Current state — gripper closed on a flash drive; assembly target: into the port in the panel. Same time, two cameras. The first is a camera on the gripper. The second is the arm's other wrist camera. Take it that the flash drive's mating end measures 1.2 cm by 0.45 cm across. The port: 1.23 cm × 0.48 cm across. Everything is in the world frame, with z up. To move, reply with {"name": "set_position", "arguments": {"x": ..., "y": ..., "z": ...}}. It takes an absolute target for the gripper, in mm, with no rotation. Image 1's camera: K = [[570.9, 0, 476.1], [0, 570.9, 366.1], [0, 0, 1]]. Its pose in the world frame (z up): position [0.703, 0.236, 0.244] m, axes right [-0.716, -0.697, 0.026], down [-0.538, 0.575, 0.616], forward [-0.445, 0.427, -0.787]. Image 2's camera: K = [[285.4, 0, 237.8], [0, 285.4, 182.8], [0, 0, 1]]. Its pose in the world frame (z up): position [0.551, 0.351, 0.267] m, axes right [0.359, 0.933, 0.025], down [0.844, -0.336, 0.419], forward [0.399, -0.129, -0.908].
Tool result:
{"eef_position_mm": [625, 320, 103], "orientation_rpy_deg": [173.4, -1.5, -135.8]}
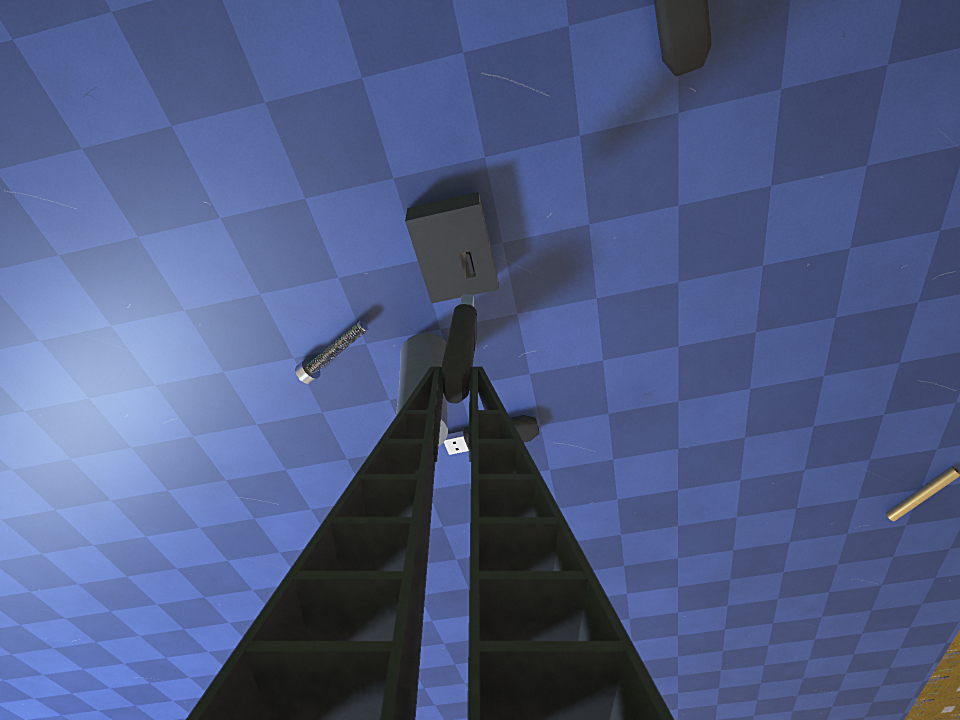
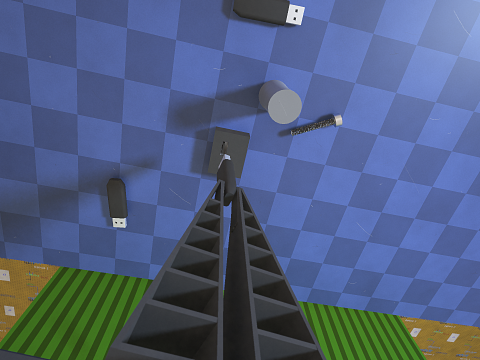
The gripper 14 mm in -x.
{"name": "set_position", "arguments": {"x": 611, "y": 320, "z": 103}}
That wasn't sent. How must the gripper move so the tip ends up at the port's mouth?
{"name": "set_position", "arguments": {"x": 625, "y": 319, "z": 70}}
